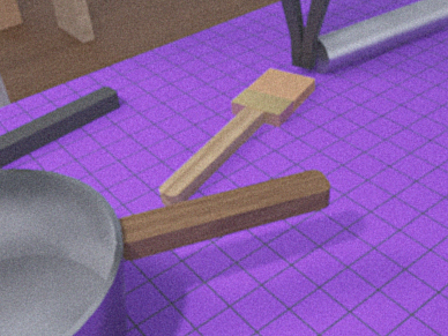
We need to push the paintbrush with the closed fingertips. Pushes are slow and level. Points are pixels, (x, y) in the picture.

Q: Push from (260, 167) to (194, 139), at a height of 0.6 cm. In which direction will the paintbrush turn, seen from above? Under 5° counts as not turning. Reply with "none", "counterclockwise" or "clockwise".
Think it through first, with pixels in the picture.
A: In the picture, it goes mostly left.
The center of mass is at (251, 118).
The push's line passes below the center of mass.
Pushing left, below the center of mass, turns it clockwise.
Answer: clockwise
